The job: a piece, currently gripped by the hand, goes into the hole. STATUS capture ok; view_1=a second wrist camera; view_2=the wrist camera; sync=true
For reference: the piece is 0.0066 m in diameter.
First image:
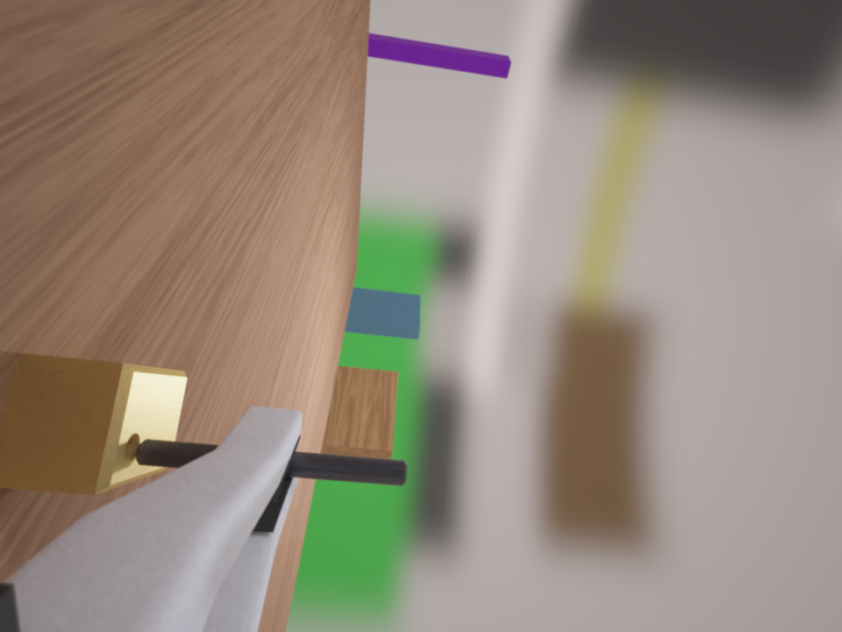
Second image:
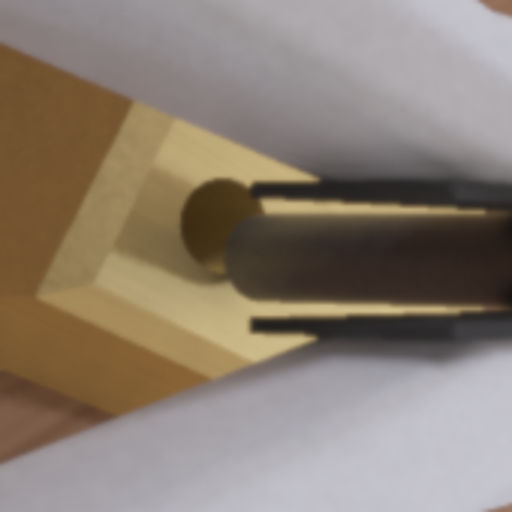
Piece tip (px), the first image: (140, 451)
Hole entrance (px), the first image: (132, 447)
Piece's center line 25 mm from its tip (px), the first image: (240, 459)
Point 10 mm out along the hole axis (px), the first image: (173, 450)
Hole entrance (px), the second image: (224, 225)
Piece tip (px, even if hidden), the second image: (256, 257)
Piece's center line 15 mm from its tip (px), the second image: (412, 259)
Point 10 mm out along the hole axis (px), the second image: (327, 225)
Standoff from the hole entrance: 1.1 mm
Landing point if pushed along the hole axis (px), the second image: (246, 257)
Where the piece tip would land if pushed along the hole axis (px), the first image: (136, 451)

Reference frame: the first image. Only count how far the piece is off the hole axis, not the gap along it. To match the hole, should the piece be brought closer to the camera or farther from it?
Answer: Closer

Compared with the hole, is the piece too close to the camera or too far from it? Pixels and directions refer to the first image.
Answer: Too far

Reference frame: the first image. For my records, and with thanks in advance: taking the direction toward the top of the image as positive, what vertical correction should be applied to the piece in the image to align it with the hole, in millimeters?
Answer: +0.9 mm

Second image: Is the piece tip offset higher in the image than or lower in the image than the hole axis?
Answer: Lower

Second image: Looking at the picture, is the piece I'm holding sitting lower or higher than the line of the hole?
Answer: lower
